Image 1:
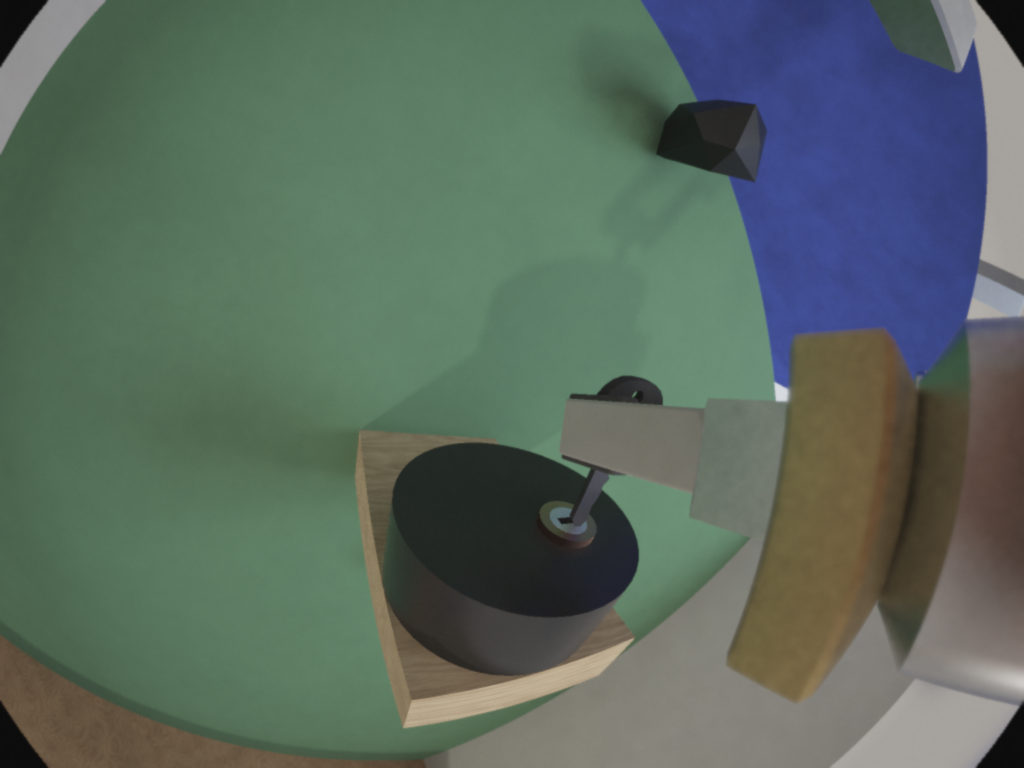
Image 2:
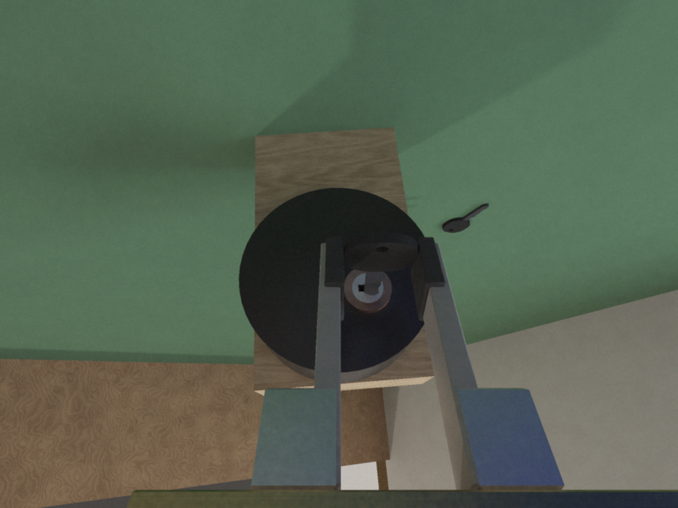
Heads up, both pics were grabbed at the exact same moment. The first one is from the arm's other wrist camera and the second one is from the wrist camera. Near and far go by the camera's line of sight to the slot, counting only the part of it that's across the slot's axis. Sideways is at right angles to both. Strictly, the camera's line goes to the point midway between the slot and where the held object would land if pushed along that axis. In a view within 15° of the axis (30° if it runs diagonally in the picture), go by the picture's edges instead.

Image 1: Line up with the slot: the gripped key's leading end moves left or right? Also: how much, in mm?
left, 2.8 mm
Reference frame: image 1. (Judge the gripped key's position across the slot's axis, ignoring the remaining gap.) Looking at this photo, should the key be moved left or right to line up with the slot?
It should be moved left.
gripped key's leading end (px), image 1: [576, 524]
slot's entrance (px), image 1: [568, 520]
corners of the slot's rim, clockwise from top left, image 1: [556, 518], [575, 516], [580, 522], [561, 524]
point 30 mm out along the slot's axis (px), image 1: [605, 442]
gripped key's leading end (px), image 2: [372, 292]
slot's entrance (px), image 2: [367, 287]
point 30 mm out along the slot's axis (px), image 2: [373, 259]
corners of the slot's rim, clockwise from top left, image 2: [358, 284], [376, 283], [377, 290], [358, 291]
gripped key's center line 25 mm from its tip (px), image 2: [376, 270]
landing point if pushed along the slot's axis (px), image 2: [372, 292]
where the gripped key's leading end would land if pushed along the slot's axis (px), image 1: [576, 524]
